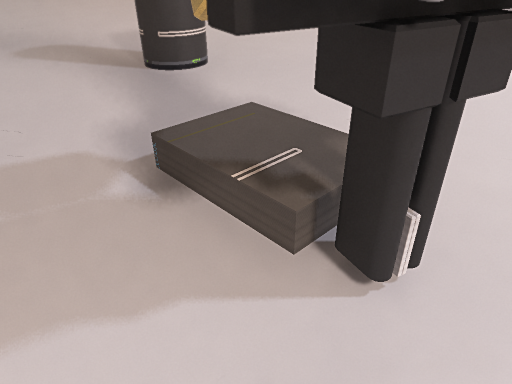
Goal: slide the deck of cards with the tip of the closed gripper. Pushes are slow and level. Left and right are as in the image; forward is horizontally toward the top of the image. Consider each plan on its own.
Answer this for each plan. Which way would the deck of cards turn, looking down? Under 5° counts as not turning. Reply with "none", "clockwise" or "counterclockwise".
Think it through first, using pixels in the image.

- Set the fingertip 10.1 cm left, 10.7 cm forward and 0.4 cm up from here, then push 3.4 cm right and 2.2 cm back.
Center of mass: (267, 159)
Path: (152, 128) to (207, 143)
The line of the push goes through the center of mass.
That leaves almost no lever to turn it.
Answer: none

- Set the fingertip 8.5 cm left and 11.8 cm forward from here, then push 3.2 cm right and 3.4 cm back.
Center of mass: (267, 159)
Path: (183, 126) to (232, 149)
The line of the push goes through the center of mass.
That leaves almost no lever to turn it.
Answer: none

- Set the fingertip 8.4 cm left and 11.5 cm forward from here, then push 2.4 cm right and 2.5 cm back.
Center of mass: (267, 159)
Path: (185, 128) to (220, 145)
Looking along the push, its line passes 0.1 cm right of the center of mass.
That leaves almost no lever to turn it.
Answer: none

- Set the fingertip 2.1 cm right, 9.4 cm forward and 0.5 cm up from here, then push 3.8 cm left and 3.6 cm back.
Center of mass: (267, 159)
Path: (369, 133) to (306, 164)
Looking along the push, its line passes 1.8 cm left of the center of mass.
Pushing on the left turns it clockwise.
Answer: clockwise

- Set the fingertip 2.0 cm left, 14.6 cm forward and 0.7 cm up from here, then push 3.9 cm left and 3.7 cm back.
Center of mass: (267, 159)
Path: (288, 100) to (225, 121)
Looking along the push, its line passes 4.8 cm right of the center of mass.
Pushing on the right turns it counterclockwise.
Answer: counterclockwise

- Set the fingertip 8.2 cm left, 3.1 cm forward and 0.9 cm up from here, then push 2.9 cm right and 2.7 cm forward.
Center of mass: (267, 159)
Path: (153, 187) to (228, 157)
Looking along the push, its line passes 0.8 cm left of the center of mass.
Pushing on the left turns it clockwise.
Answer: clockwise
